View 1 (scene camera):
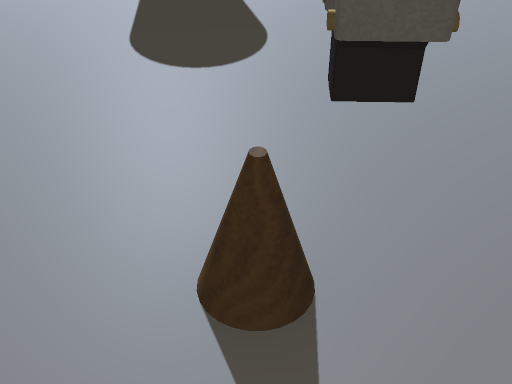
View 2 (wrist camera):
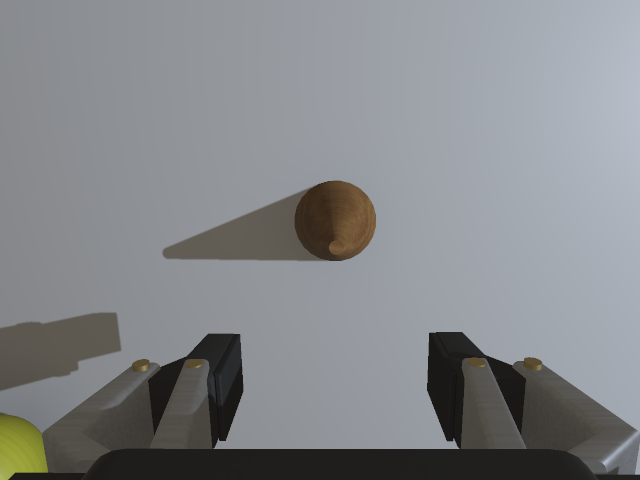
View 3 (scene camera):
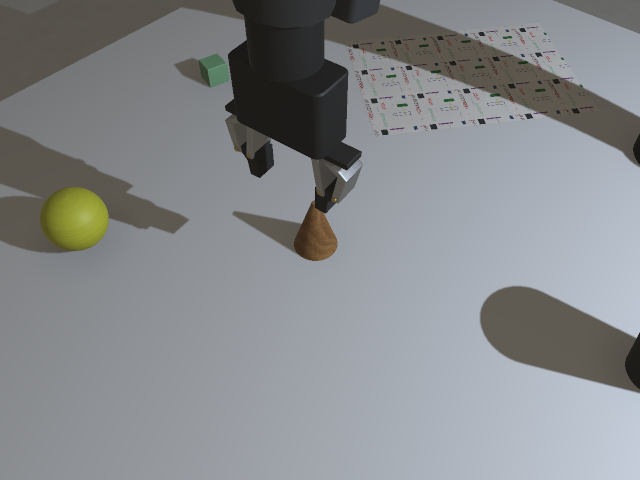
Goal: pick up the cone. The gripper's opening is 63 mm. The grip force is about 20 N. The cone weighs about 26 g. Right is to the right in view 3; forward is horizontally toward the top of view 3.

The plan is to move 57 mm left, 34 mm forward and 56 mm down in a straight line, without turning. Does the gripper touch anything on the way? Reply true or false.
false
